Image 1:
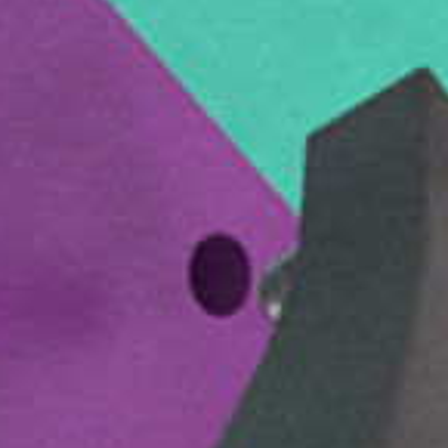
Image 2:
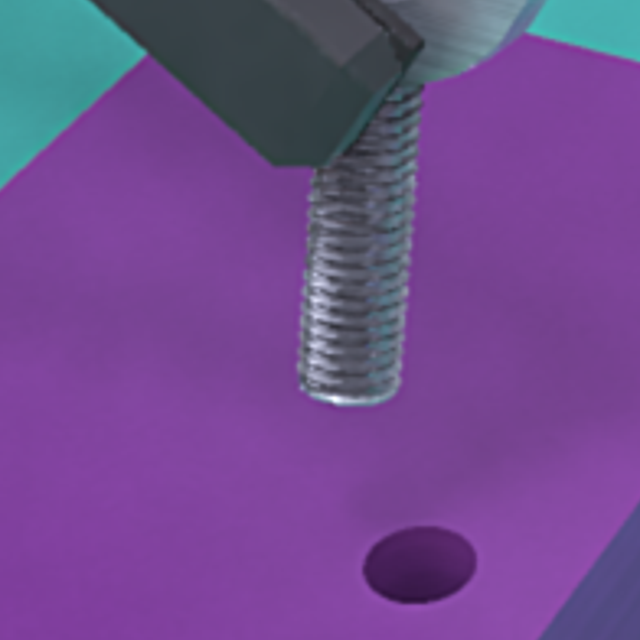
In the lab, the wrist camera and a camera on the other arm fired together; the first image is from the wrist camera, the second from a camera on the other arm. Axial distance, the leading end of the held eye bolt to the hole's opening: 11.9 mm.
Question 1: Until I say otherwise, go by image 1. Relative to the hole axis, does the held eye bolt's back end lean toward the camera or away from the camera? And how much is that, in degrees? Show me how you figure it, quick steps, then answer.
Leading end at [289, 295]
10 mm back along its center line: [353, 257]
If it were straight, that would be at [380, 285]
The difference has a component of 19.6 px toward the camera
At about 9.73 px/mm, that's 19.6 / 9.73 = 2.0 mm
Its back end leans asin(2.0 / 10) = 12° that way, so its leading end points away from the camera
Answer: toward, 12°

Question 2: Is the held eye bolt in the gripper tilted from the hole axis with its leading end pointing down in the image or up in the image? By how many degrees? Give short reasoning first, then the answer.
Leading end at [289, 295]
10 mm back along its center line: [353, 257]
If it were straight, that would be at [380, 285]
The difference has a component of 30.9 px up in the image
At about 13.88 px/mm, that's 30.9 / 13.88 = 2.2 mm
Its back end leans asin(2.2 / 10) = 13° that way, so its leading end points down in the image
Answer: down, 13°

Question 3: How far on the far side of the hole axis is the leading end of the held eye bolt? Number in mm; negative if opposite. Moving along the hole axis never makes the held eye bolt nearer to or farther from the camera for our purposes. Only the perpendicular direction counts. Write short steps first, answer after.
Image 1: leading end at [289, 295], hole at [220, 274]
Image 2: leading end at [348, 385], hole at [420, 564]
Let g be the gap along the axis, d the offset away from image 1's camera, and s the offset downward in image 1
s ≈ 2.2 mm
In image 1 it looks 5.1 mm out along the axis: 0.65 g + 0.76 d - 0.01 s = 5.1
In image 2 it looks 10.8 mm out along the axis: 0.73 g - 0.67 d - 0.12 s = 10.8
Solving: g = 12.0 mm, d = -3.5 mm
Answer: -3.5

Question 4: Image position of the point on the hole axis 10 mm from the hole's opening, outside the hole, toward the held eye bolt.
[303, 264]

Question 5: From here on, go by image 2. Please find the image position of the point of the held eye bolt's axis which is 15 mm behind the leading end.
[366, 144]

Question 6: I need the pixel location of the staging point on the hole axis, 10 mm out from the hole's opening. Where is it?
[404, 439]

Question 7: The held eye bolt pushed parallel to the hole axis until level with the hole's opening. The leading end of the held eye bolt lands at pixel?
[369, 535]

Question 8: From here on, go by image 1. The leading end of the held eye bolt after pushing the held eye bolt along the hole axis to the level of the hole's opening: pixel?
[189, 306]
